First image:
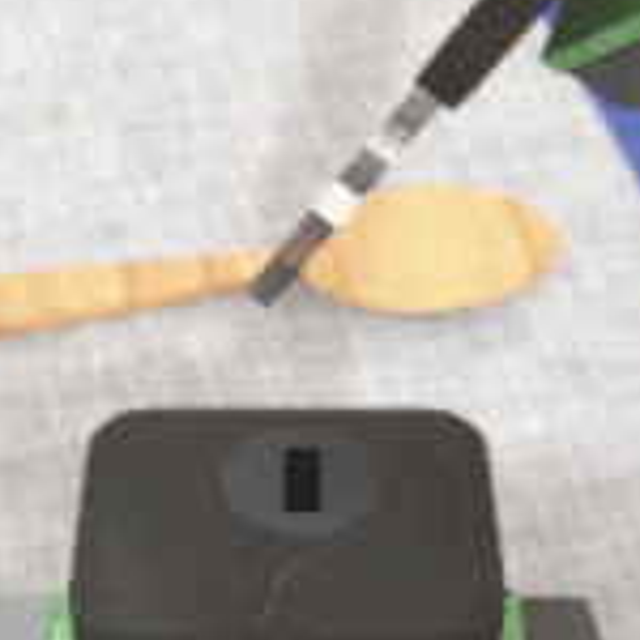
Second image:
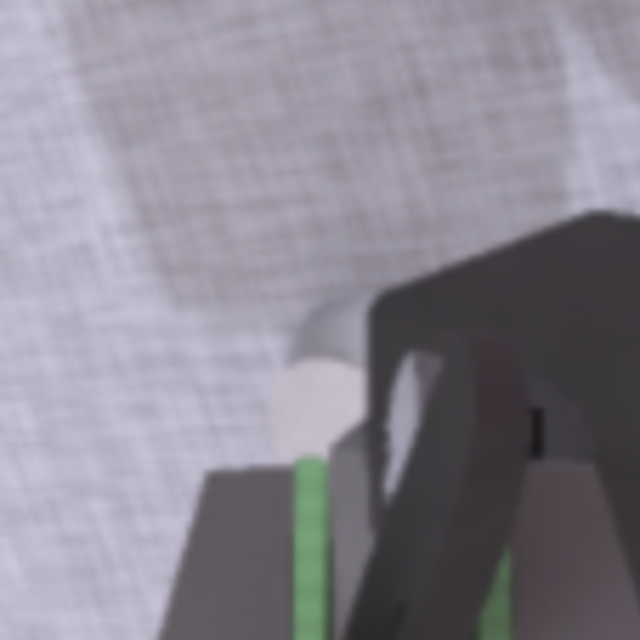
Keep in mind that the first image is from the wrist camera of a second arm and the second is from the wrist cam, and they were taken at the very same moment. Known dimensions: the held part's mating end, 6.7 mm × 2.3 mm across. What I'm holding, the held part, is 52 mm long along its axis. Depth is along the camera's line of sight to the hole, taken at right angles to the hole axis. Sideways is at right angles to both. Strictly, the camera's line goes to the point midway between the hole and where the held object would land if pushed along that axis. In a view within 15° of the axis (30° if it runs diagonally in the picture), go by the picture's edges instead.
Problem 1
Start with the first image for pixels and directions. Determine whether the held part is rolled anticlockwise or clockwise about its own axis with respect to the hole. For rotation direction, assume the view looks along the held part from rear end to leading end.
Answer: Clockwise
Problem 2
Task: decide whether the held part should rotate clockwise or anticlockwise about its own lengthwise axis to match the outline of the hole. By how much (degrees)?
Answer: 19.7 degrees anticlockwise
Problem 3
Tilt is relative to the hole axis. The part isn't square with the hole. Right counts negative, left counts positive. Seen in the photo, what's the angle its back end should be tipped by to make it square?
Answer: 34.2°
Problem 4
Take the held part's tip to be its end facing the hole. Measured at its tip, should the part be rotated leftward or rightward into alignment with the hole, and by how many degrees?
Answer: Rightward, 34.2°
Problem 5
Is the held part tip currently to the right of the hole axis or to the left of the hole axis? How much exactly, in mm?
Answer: 3 mm left
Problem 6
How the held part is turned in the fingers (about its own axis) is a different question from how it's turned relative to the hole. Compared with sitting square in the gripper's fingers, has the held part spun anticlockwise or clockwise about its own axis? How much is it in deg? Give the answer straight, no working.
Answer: 19.7 degrees clockwise
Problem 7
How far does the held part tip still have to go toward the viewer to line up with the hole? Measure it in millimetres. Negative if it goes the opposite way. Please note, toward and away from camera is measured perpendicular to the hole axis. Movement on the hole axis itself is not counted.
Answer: +8
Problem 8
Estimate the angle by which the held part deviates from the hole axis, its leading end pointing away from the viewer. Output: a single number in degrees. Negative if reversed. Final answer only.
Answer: +1.0
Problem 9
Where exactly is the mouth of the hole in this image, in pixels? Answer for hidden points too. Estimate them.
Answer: (302, 480)
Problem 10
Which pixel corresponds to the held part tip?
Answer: (259, 295)
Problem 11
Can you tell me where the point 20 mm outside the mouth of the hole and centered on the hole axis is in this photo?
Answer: (303, 266)
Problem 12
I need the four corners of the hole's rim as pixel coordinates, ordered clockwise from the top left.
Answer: (283, 449), (320, 449), (322, 512), (283, 512)
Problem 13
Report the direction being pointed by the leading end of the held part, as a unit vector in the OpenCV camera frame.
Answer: [-0.56, 0.57, 0.60]
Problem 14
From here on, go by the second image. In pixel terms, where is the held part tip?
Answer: (413, 380)
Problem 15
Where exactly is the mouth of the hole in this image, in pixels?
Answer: (528, 448)
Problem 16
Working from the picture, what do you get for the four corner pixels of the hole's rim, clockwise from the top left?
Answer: (512, 402), (544, 408), (543, 494), (512, 488)
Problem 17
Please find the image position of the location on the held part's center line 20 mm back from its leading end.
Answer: (416, 473)
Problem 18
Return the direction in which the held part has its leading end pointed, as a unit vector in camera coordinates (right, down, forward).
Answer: [0.02, -0.35, 0.94]
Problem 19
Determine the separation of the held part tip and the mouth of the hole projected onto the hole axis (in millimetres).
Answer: 12
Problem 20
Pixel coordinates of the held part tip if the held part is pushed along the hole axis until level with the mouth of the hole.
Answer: (493, 343)
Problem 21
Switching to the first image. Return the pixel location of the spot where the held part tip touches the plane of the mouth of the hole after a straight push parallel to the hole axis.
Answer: (260, 411)
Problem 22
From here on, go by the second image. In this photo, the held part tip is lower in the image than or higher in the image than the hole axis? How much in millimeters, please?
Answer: 9 mm higher
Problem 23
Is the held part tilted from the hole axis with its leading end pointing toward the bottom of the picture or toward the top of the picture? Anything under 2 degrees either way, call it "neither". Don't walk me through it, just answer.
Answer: Up
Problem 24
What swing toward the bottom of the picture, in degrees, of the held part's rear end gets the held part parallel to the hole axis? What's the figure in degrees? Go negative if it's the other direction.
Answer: -18.0
